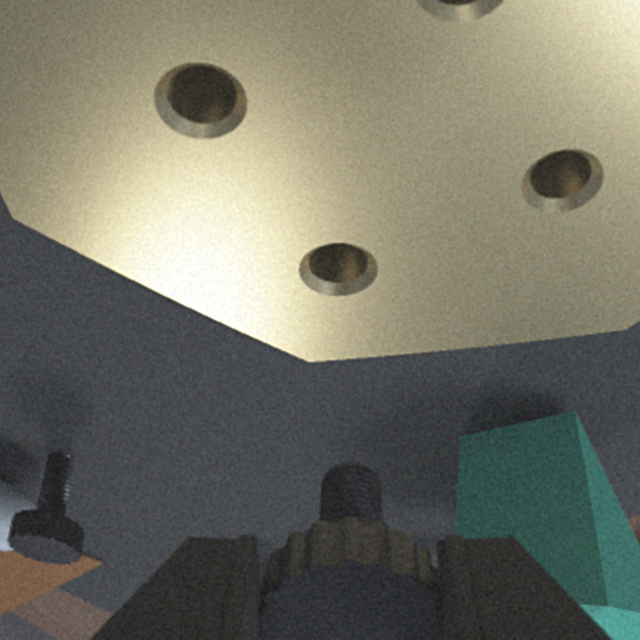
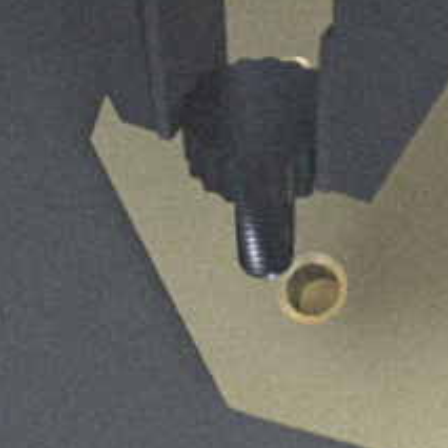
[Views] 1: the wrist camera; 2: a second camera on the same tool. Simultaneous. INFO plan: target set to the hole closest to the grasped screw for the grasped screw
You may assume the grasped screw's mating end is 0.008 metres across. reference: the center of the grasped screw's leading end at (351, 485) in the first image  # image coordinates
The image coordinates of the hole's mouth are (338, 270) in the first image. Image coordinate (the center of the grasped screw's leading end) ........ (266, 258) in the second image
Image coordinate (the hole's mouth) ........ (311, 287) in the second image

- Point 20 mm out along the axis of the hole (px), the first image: (340, 376)
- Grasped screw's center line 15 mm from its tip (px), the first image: (351, 555)
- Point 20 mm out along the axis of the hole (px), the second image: (288, 261)
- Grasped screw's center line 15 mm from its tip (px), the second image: (264, 181)
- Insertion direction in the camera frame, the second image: [0.15, 0.08, 0.99]
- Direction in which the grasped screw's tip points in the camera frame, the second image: [-0.03, 0.52, 0.85]
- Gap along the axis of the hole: 36 mm
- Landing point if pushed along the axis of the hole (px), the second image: (310, 306)
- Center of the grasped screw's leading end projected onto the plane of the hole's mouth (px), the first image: (345, 283)

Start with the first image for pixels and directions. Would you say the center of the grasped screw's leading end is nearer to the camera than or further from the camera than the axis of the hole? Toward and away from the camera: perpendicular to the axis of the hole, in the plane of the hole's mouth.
Further

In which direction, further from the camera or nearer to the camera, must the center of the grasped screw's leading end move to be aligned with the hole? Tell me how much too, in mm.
Nearer, 3 mm

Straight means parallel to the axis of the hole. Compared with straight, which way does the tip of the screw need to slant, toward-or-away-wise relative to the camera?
Toward the camera

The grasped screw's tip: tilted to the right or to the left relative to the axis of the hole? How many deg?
Right, 1°
